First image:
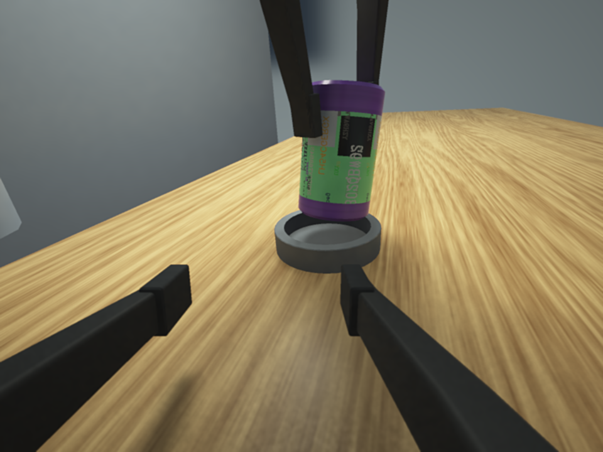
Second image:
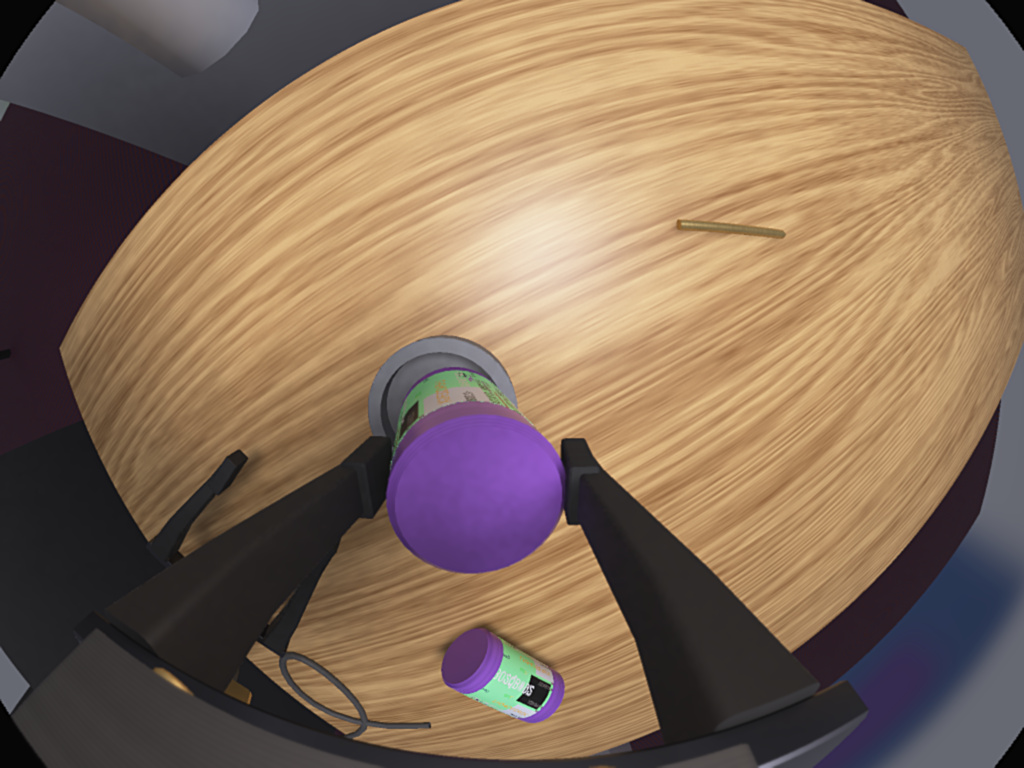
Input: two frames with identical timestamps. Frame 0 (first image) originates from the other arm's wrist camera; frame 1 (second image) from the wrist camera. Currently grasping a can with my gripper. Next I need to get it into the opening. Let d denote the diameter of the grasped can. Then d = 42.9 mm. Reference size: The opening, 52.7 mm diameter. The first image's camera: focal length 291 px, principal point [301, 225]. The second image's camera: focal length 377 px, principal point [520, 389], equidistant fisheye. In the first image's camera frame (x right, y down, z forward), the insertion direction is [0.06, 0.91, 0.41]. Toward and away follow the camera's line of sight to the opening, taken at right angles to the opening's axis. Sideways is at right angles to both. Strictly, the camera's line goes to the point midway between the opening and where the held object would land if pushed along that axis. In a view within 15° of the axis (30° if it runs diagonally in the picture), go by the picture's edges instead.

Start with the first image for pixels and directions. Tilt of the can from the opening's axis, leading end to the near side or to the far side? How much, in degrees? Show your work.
If it were straight, the can would be seen about 68° from end-on
It's seen about 76° from end-on
Its tail end leans 76 - 68 = 8° to the far side, so its leading end points to the near side
Answer: 8° to the near side
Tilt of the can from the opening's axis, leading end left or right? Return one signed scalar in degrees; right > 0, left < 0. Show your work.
Leading end at [332, 212]
50 mm back along its center line: [341, 126]
If it were straight, that would be at [331, 126]
The difference has a component of 10.3 px right
At about 1.82 px/mm, that's 10.3 / 1.82 = 5.7 mm
Its tail end leans asin(5.7 / 50) = 7° that way, so its leading end points left
Answer: -7
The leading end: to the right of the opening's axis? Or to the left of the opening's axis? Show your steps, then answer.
Leading end at [332, 212], opening at [326, 224]
Gap along the axis ≈ 6.1 mm
Pushed straight in, it lands at [332, 221]
Its miss has a component of 6.0 px right
Scale that way ≈ 1.63 px/mm
Offset = 6.0 / 1.63 = 3.7 mm
Answer: Right
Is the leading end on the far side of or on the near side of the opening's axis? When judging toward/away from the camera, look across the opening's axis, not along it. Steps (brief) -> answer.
The first image: leading end at [332, 212], opening at [326, 224]
The second image: leading end at [453, 419], opening at [441, 415]
Let g be the gap along the axis, d the offset away from the first image's camera, and s the offset to the right in the first image
s ≈ 3.7 mm
In the first image it looks 7.4 mm out along the axis: 0.91 g + 0.41 d = 7.4
In the second image it looks -0.5 mm out along the axis: 0.3 g - 0.87 d + 0.4 s = -0.5
Solving: g = 6.2 mm, d = 4.4 mm
Answer: Far side
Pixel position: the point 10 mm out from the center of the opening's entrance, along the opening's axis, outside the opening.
[326, 209]
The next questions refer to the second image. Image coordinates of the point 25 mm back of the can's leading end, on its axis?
[459, 440]
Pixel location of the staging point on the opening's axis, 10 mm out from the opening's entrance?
[438, 422]
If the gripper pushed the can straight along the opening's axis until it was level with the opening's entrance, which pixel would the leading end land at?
[454, 415]
